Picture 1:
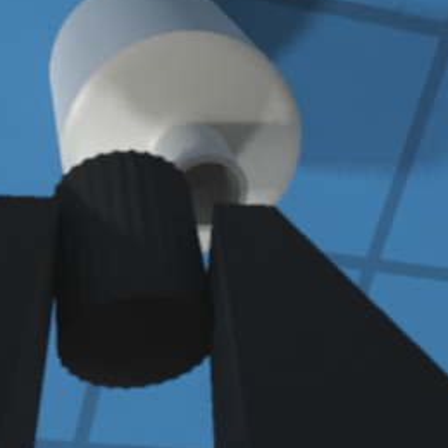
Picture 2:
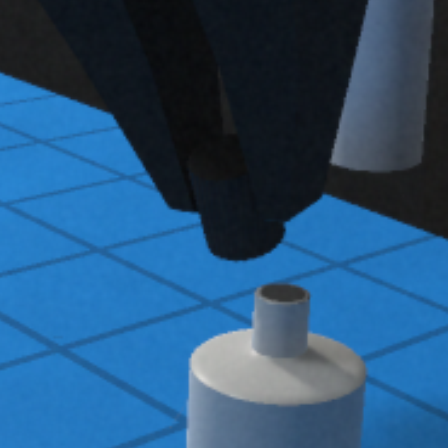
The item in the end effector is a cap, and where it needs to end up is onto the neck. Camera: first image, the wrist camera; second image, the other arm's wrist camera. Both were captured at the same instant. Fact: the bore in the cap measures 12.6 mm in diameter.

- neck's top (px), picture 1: x=206, y=194
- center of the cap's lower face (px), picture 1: x=121, y=199
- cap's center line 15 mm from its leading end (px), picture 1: x=132, y=297
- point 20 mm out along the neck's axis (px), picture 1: x=243, y=268
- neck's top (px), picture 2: x=282, y=293
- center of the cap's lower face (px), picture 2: x=246, y=236
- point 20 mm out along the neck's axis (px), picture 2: x=288, y=203
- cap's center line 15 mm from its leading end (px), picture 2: x=233, y=180
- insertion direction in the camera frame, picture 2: [-0.05, 0.95, 0.31]
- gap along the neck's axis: 8.5 mm
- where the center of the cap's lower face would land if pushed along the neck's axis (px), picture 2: x=244, y=272
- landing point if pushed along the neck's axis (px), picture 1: x=113, y=171

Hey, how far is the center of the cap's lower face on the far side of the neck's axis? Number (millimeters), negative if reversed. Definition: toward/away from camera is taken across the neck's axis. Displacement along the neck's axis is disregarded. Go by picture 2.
+10.7

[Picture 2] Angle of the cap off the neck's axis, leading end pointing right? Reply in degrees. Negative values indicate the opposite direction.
+13

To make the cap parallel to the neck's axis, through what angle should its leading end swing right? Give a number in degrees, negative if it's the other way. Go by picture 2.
-13

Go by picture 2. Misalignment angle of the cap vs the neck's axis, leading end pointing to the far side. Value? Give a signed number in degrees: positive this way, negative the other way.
+17

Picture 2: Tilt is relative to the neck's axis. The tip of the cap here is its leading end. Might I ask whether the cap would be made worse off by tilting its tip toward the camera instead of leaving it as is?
No

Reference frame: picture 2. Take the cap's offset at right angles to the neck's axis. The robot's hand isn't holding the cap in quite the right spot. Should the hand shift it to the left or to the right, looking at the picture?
It should shift it to the right.

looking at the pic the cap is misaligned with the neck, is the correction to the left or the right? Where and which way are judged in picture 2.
to the right

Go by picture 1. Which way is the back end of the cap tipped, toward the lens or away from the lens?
Away from the lens

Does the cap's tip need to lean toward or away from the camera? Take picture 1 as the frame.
It needs to lean away from the camera.

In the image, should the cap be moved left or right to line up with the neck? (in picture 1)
Right
